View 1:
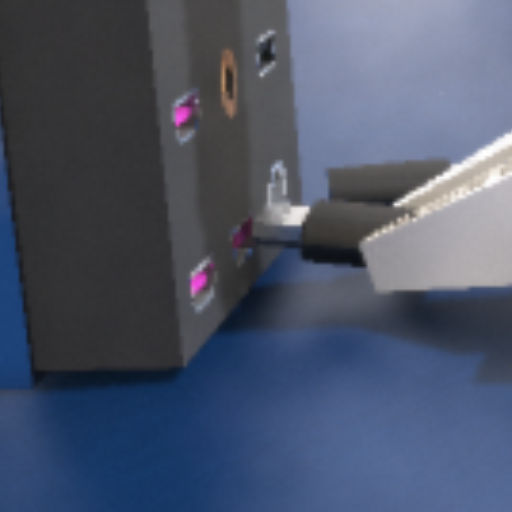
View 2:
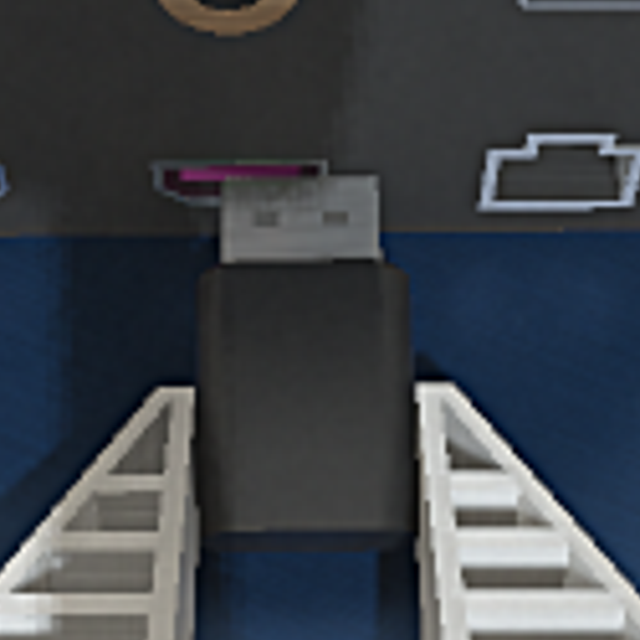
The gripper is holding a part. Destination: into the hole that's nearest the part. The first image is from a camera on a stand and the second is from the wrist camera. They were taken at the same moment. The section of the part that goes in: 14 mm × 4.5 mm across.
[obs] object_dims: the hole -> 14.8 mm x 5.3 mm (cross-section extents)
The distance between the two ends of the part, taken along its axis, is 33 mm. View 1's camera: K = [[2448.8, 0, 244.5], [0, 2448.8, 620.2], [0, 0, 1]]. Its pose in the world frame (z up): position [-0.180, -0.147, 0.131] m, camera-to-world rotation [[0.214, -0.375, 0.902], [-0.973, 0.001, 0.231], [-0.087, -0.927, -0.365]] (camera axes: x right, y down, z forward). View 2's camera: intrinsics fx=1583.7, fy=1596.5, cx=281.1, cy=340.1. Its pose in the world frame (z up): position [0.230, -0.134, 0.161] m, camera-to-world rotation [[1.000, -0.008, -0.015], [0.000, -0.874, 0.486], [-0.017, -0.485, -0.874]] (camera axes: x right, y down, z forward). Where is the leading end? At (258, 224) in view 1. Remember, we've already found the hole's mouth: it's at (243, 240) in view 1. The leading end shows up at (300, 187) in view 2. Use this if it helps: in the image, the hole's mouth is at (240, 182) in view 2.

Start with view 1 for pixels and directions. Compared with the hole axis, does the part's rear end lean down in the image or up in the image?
down
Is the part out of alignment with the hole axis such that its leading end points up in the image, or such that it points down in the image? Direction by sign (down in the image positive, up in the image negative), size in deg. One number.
-8
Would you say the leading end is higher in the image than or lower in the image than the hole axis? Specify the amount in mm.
higher, 3 mm
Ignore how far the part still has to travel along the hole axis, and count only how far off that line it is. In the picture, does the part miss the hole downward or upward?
It misses upward in the picture.
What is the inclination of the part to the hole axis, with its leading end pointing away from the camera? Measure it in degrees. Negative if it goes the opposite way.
-3
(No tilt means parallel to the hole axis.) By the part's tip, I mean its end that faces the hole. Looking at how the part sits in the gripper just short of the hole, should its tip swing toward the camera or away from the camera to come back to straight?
Its tip should swing 3° away from the camera.
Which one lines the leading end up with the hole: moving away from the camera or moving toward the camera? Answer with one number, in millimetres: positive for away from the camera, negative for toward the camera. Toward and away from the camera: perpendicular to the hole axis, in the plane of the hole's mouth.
-5
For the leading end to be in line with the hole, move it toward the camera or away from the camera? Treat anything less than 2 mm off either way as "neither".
toward
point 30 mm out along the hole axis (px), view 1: (416, 234)
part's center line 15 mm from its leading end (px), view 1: (343, 233)
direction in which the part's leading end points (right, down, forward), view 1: [-0.98, -0.12, 0.17]
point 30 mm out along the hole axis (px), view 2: (236, 477)
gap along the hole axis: 2 mm
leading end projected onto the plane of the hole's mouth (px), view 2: (300, 173)
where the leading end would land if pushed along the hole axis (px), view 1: (249, 225)
